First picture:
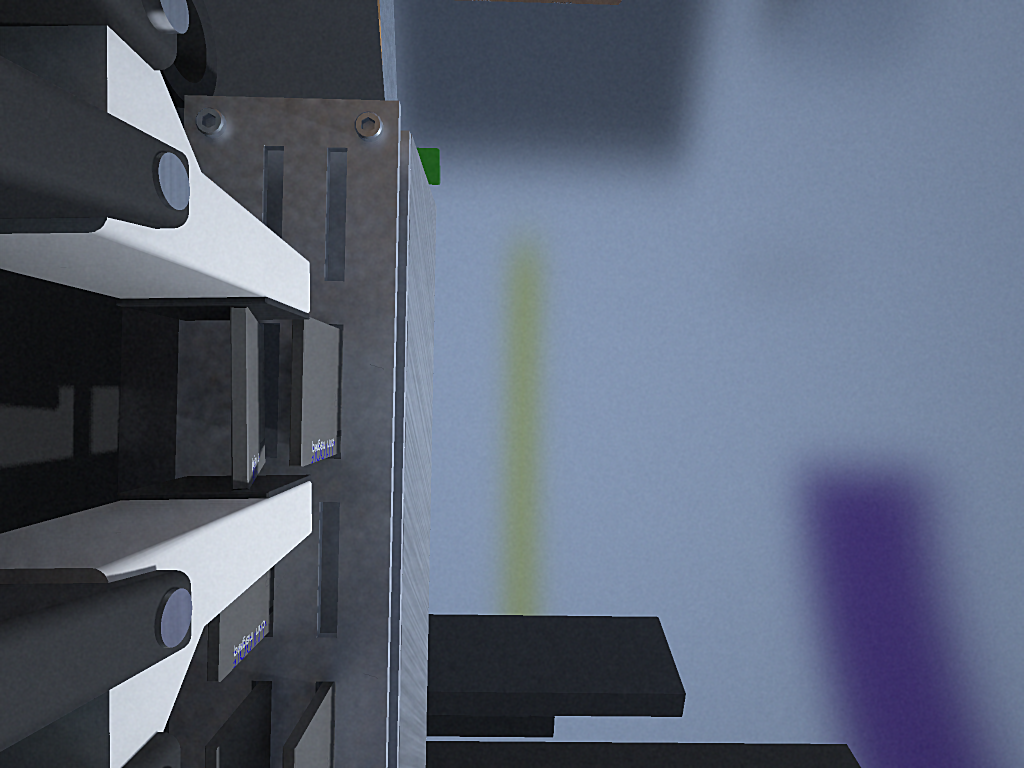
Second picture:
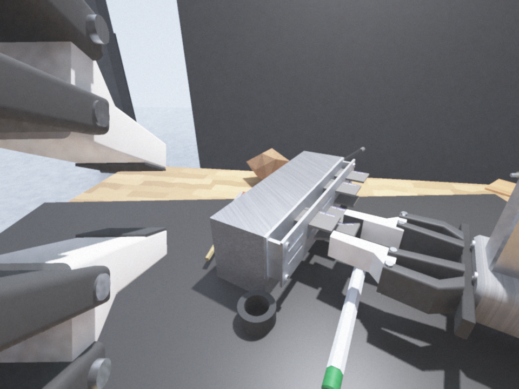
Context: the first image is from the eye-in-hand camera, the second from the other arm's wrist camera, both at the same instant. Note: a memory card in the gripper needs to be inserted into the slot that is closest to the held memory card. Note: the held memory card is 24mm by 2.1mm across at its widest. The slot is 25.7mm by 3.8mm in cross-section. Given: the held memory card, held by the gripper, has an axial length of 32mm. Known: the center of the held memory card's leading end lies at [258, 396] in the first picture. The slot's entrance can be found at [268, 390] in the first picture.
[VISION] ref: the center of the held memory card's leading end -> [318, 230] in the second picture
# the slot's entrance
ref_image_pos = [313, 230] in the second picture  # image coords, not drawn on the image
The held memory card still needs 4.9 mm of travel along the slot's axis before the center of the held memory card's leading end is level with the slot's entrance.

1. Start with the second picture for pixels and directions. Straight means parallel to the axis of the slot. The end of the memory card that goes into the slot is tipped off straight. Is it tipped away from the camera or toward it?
away

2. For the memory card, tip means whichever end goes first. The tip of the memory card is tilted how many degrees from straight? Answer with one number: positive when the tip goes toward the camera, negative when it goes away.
-11°

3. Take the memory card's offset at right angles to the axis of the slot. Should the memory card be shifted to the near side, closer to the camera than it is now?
Yes

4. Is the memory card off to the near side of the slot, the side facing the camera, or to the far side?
far

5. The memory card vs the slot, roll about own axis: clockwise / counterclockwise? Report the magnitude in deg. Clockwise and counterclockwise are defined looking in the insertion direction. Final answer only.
counterclockwise, 2 degrees

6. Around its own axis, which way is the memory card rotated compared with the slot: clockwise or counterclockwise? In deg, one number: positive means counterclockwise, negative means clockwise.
2
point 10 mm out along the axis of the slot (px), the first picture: [245, 389]
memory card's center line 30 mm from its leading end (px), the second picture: [354, 231]
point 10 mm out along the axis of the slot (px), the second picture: [324, 233]
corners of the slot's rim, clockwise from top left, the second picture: [318, 221], [318, 224], [306, 239], [307, 236]
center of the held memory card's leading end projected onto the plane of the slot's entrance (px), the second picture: [313, 229]
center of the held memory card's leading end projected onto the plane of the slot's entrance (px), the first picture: [269, 396]

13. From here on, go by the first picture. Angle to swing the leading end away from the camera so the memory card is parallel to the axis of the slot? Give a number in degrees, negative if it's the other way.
-18

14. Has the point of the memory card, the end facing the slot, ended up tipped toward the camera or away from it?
Away from it
